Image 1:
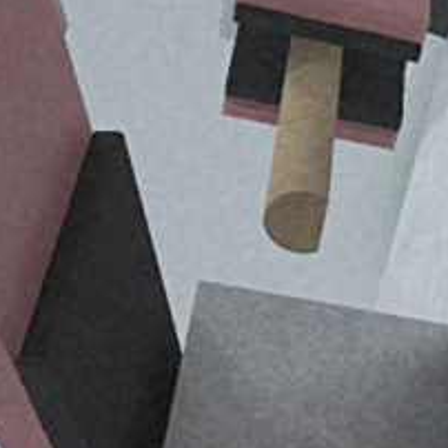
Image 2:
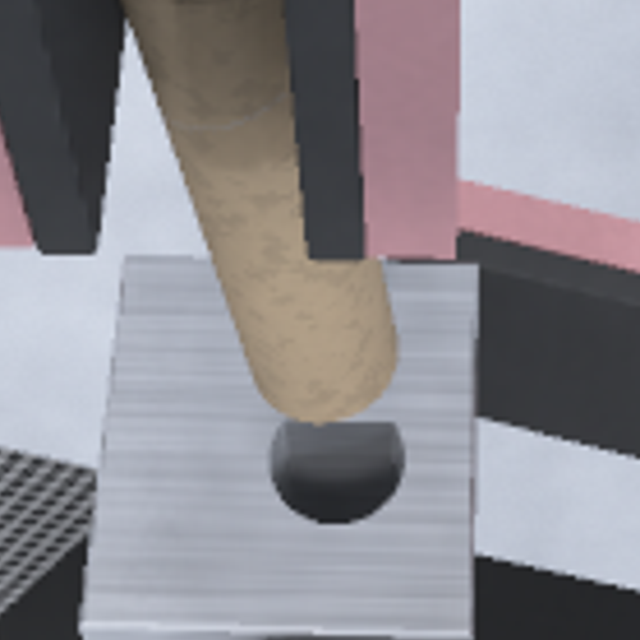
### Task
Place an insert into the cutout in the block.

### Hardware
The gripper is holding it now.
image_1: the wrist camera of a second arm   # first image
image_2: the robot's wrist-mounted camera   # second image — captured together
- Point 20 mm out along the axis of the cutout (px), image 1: (321, 214)
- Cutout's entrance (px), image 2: (336, 458)
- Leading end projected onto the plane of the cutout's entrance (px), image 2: (336, 489)
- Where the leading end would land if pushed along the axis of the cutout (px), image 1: (284, 355)
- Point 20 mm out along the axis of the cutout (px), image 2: (324, 302)
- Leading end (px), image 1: (301, 225)
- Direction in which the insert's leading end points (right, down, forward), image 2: [0.10, 0.60, 0.79]
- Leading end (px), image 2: (324, 355)
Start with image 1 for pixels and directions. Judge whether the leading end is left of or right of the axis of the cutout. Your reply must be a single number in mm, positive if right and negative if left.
-1.9
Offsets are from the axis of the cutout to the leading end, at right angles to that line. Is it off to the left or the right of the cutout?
left
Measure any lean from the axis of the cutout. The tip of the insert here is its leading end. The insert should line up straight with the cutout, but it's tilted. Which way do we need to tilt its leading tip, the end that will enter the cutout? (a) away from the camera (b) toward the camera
a
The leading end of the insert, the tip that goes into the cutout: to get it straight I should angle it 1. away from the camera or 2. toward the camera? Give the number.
1
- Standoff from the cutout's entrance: 17.8 mm
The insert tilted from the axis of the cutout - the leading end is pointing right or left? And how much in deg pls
0°
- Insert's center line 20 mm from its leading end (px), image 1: (313, 119)
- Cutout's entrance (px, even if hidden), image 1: (305, 359)
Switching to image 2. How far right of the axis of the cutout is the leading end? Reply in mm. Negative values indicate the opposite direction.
-0.2
